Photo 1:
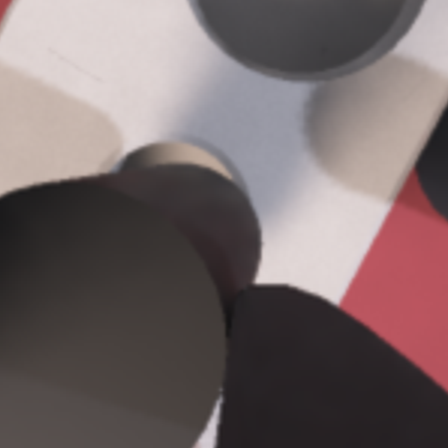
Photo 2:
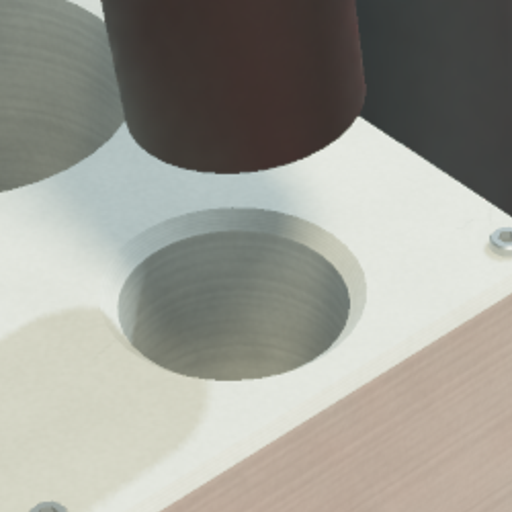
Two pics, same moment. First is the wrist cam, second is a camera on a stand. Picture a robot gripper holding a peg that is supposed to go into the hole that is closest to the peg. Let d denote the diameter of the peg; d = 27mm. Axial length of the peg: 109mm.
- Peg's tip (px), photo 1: (180, 243)
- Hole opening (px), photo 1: (167, 215)
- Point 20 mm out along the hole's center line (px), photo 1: (158, 233)
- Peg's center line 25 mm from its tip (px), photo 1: (165, 256)
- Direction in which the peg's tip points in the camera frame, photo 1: [0.11, 0.10, 0.99]
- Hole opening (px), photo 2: (233, 290)
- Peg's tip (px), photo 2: (245, 100)
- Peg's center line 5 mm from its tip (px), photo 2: (239, 62)
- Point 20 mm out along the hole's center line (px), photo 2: (226, 153)
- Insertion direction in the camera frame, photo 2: [-0.04, 0.69, 0.72]
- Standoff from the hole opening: 24.7 mm
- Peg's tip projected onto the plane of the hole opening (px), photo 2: (252, 271)
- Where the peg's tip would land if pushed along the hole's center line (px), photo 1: (190, 220)
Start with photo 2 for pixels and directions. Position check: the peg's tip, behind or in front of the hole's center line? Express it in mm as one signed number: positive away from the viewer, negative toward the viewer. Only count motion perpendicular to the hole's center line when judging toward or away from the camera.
3.5
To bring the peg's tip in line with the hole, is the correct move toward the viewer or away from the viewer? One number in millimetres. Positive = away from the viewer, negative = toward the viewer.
-3.5
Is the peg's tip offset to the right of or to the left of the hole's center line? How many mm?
2.3 mm right
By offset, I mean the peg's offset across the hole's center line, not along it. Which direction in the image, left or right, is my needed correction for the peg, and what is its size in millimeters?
Left, 2.3 mm
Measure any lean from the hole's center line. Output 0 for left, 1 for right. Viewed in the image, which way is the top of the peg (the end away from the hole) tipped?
0
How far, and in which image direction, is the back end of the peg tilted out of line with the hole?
6° to the left
